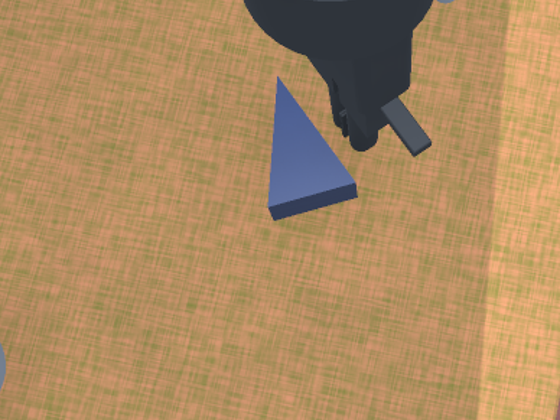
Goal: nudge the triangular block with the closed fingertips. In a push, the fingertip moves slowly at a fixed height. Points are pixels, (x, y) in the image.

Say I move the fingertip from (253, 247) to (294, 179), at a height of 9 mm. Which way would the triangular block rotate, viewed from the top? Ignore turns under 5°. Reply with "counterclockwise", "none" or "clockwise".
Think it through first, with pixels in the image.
In the image, it goes mostly up.
The center of mass is at (302, 162).
The push's line passes through the center of mass.
Pushing up, through the center of mass, slides it with almost no turn.
Answer: none
